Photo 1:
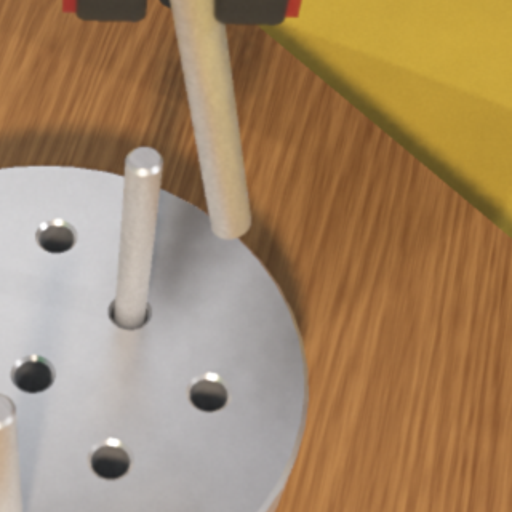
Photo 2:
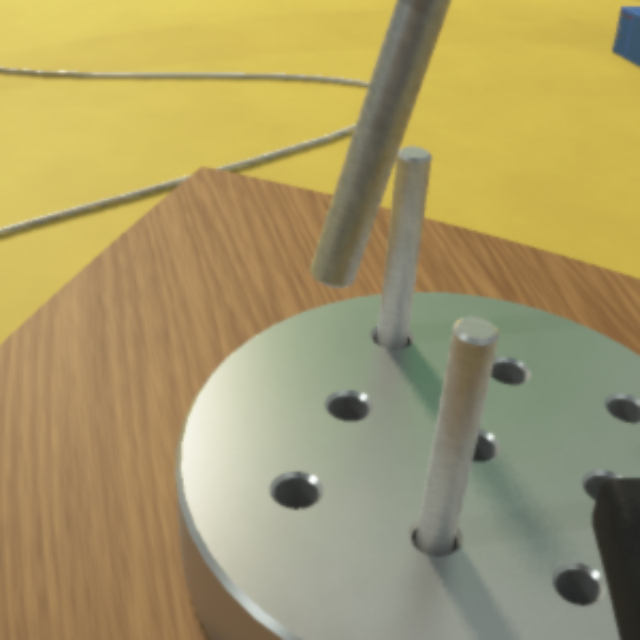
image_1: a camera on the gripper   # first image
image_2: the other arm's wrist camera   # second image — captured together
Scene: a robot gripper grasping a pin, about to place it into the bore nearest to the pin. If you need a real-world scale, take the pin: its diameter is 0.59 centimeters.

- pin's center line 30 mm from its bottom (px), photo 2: [403, 60]
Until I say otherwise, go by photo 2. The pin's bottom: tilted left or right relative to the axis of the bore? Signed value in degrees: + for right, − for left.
-13
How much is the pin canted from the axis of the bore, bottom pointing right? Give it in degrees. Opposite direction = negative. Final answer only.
-13
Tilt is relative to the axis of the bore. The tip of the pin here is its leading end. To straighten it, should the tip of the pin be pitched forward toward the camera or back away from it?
The tip should be pitched back away from the camera.
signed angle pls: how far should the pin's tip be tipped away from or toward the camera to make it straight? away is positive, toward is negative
+7°
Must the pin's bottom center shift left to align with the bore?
yes
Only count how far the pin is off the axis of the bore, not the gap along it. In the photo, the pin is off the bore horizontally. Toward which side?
The right side
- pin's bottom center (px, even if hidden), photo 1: [231, 226]
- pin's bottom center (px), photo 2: [330, 278]
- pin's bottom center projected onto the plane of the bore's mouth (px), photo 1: [200, 378]
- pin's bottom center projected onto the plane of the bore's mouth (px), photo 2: [314, 499]
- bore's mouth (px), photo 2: [296, 490]
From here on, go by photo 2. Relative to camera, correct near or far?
Far
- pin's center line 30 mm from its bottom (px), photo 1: [205, 62]
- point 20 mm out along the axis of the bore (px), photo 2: [301, 390]
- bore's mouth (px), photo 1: [209, 393]
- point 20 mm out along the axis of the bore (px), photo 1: [224, 325]
